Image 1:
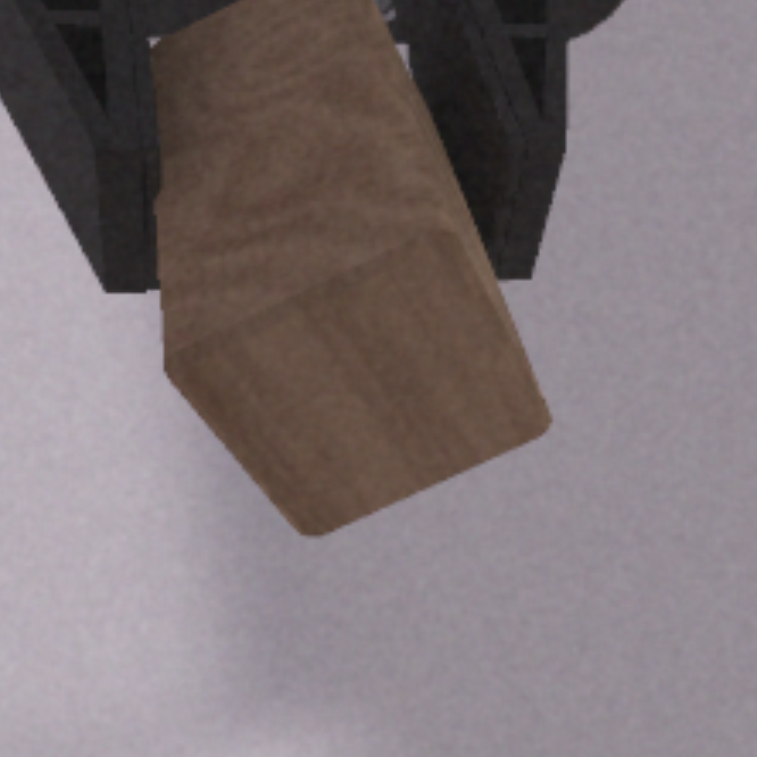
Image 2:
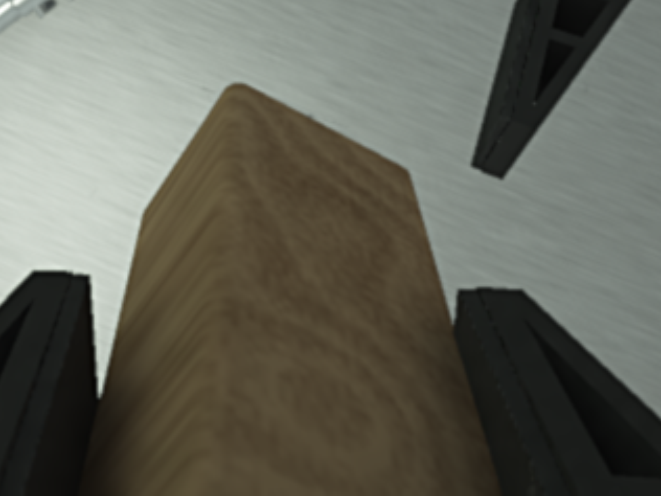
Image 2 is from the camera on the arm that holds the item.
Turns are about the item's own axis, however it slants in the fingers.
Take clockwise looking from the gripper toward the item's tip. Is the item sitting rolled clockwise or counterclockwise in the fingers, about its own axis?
Clockwise

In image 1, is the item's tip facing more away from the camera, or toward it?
Toward

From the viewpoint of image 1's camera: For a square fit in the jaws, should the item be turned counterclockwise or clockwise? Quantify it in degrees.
Clockwise, 30.0°

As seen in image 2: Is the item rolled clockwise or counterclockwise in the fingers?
Clockwise

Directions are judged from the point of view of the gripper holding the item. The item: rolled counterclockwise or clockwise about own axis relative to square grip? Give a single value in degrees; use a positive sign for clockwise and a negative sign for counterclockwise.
30.0
